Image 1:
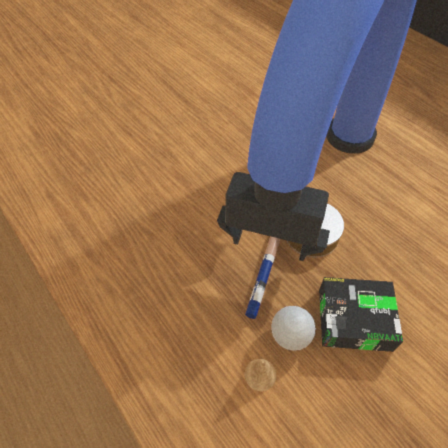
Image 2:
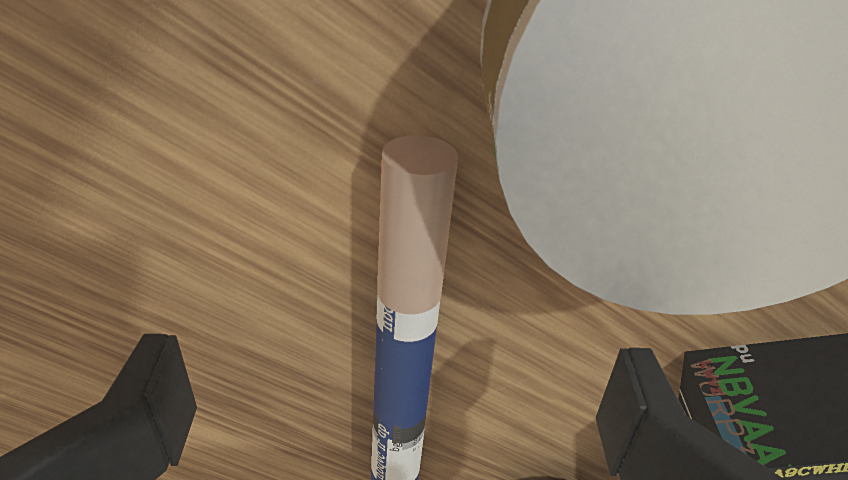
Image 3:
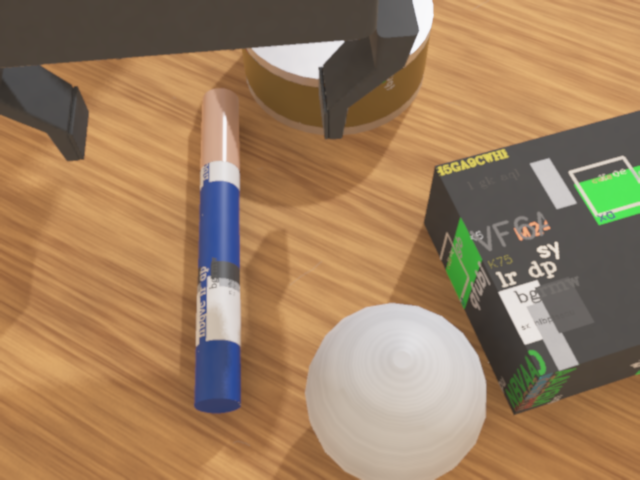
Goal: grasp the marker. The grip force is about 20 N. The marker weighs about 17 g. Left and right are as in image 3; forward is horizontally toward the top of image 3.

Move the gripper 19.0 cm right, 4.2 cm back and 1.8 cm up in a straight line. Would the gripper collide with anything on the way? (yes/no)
no
